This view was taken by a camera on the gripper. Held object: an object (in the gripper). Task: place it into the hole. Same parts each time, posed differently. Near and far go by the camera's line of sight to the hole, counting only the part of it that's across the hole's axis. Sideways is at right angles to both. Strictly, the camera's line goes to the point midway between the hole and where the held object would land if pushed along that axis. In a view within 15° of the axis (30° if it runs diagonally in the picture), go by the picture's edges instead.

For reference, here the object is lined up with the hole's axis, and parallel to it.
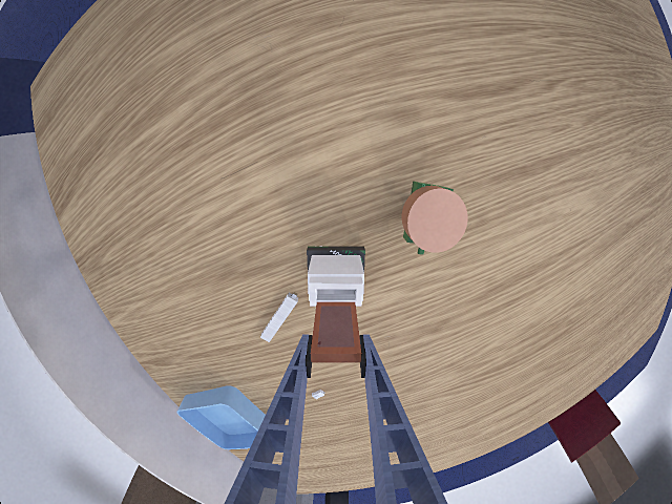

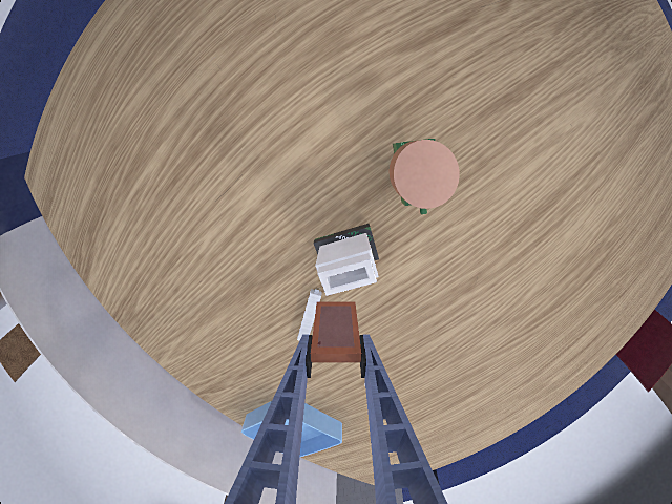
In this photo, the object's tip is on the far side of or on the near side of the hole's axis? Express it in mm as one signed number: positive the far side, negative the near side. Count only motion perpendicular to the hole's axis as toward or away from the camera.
12.0
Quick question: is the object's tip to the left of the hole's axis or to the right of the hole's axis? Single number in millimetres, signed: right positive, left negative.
-7.6
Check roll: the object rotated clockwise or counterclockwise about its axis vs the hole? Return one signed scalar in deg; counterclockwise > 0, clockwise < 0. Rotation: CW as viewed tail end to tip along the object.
-17.8
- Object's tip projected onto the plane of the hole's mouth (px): x=336, y=292

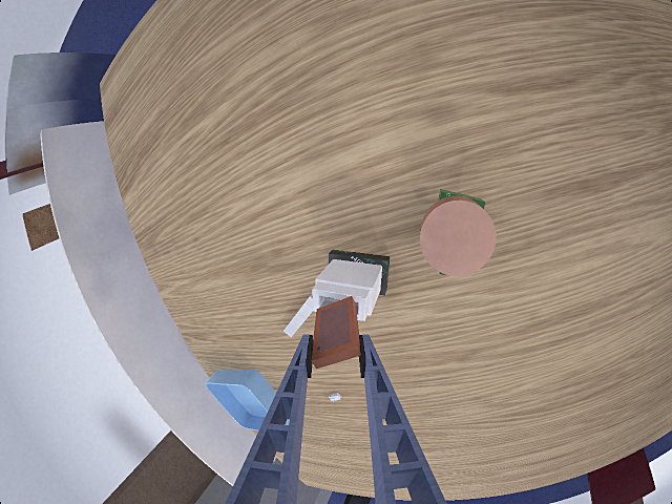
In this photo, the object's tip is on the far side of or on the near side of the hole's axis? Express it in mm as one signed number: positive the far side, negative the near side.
-1.8
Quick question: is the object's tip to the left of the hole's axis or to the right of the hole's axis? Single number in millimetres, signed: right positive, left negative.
-1.0
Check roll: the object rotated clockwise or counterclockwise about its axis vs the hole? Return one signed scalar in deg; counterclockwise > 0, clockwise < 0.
23.8
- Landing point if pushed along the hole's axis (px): x=338, y=302

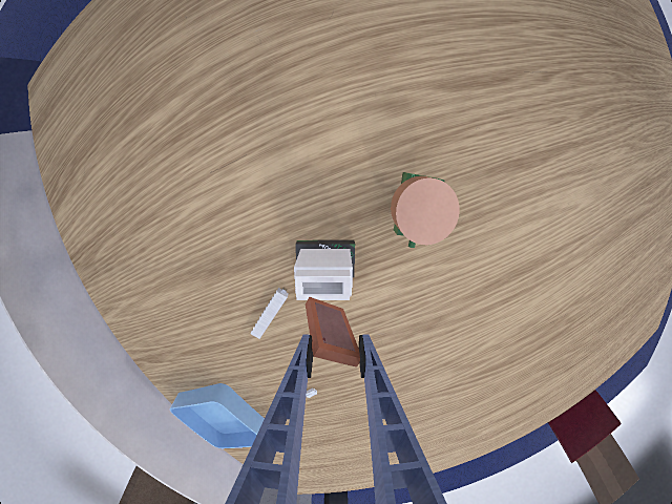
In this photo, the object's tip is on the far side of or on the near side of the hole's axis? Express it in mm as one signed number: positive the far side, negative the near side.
6.6
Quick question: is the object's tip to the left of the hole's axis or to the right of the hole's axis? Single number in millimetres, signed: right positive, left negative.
2.2
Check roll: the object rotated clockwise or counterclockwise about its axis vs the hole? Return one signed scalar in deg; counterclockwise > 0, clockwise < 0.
-27.8
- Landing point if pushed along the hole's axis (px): x=325, y=297
